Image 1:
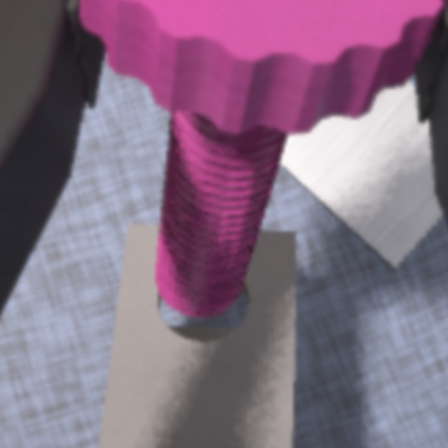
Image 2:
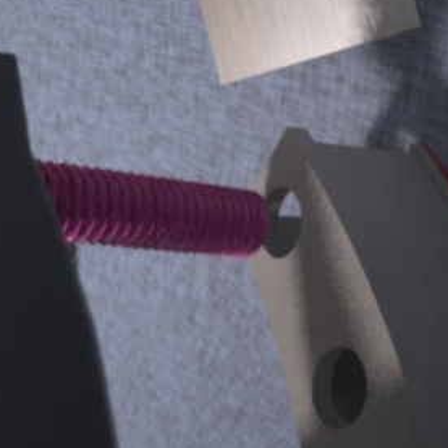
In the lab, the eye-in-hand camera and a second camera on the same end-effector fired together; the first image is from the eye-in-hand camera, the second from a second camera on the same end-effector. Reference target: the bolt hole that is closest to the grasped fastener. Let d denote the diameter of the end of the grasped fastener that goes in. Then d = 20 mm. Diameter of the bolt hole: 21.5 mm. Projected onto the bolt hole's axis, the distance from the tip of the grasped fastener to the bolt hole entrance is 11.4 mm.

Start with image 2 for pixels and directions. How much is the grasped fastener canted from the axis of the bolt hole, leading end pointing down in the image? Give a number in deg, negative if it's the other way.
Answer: 4

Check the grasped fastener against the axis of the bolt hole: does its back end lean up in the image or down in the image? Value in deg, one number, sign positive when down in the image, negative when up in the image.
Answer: -4

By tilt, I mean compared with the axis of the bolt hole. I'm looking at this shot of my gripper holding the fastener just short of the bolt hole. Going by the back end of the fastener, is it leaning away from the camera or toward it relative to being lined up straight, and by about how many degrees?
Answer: Toward the camera, 5°
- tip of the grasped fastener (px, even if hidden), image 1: (198, 278)
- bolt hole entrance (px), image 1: (203, 299)
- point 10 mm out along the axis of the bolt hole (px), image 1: (202, 281)
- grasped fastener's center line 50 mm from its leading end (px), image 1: (222, 162)
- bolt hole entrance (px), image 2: (279, 222)
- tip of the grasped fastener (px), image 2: (249, 224)
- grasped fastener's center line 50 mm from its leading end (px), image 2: (101, 207)
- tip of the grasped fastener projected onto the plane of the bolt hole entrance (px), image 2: (278, 224)
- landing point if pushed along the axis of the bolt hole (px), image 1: (199, 299)
